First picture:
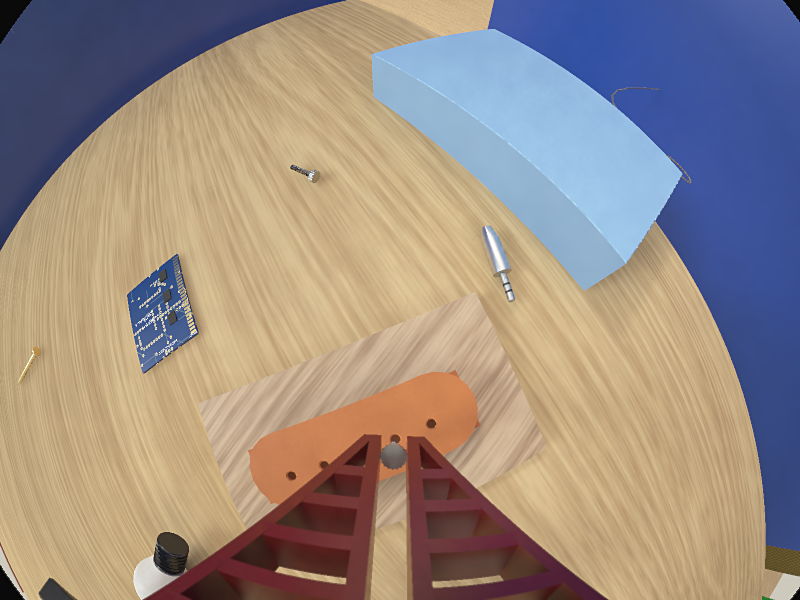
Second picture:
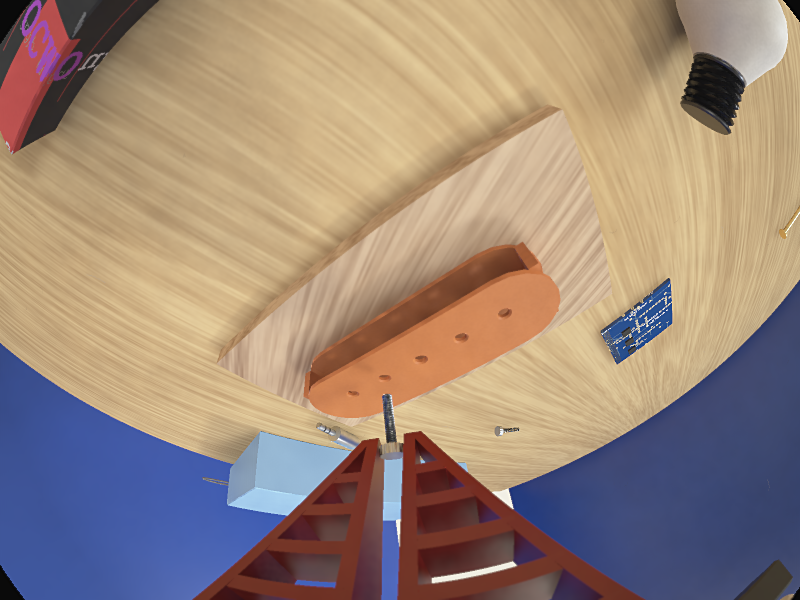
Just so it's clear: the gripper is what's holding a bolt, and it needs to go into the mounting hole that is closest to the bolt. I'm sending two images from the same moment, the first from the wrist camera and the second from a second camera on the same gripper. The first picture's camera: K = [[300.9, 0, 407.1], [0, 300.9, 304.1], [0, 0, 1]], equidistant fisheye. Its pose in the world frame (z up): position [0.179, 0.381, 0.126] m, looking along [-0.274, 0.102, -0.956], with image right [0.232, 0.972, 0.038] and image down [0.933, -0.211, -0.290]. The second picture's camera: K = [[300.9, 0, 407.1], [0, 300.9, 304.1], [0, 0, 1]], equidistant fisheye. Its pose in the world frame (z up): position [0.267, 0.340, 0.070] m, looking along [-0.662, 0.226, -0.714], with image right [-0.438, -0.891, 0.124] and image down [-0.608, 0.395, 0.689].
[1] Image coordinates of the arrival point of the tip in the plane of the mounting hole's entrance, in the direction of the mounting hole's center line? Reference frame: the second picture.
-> [385, 376]

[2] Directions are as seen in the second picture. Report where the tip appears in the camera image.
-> [386, 395]

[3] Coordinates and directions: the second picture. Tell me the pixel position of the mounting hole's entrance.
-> [384, 378]

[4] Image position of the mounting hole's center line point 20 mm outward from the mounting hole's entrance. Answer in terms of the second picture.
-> [390, 438]

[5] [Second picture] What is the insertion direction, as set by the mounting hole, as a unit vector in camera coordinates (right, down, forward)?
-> [-0.12, -0.69, 0.71]

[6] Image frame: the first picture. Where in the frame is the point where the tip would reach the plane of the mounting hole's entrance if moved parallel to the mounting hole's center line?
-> [394, 442]

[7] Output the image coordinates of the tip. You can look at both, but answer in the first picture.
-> [394, 445]

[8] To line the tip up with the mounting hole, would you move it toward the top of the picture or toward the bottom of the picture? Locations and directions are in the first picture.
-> up

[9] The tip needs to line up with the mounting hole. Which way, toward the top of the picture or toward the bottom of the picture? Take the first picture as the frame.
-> up

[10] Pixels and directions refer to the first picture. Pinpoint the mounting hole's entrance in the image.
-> [395, 439]

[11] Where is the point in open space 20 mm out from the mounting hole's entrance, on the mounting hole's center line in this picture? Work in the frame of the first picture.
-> [395, 449]

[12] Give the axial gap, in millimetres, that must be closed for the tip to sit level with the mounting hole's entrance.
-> 6.8 mm

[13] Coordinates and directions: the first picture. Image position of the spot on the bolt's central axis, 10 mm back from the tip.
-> [393, 451]

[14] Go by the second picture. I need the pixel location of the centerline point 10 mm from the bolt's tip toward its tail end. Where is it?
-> [390, 426]
